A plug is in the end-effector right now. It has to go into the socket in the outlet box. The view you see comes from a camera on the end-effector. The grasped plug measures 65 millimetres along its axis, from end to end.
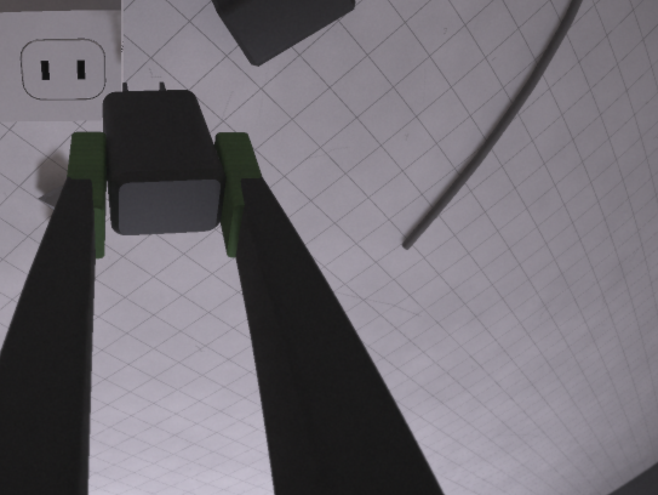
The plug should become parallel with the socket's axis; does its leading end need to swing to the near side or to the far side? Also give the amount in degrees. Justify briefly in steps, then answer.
If it were straight, the plug would be seen about 28° from end-on
It's seen about 28° from end-on
Its tail end leans 28 - 28 = 0°
=> 0°

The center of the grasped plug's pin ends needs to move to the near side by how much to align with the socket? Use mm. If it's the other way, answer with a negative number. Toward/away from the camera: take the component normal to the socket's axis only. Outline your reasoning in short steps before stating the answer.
Leading end at (142, 89), socket at (63, 70)
Gap along the axis ≈ 6.9 mm
Pushed straight in, it lands at (142, 80)
Its miss has a component of 7.6 px to the far side
Scale that way ≈ 2.52 px/mm
Offset = 7.6 / 2.52 = 3.0 mm
=> 3.0

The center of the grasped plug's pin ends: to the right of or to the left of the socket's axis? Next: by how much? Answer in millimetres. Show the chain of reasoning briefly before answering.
Leading end at (142, 89), socket at (63, 70)
Gap along the axis ≈ 6.9 mm
Pushed straight in, it lands at (142, 80)
Its miss has a component of 79.4 px right
Scale that way ≈ 2.82 px/mm
Offset = 79.4 / 2.82 = 28.2 mm
=> Right, 28.2 mm

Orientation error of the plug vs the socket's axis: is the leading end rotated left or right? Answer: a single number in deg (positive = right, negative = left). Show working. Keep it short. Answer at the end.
Leading end at (142, 89)
50 mm back along its center line: (161, 173)
If it were straight, that would be at (149, 174)
The difference has a component of 11.7 px right
At about 3.6 px/mm, that's 11.7 / 3.6 = 3.2 mm
Its tail end leans asin(3.2 / 50) = 4° that way, so its leading end points left
=> -4

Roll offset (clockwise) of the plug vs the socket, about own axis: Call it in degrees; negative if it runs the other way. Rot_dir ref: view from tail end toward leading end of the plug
0
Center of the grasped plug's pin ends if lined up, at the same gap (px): (61, 78)
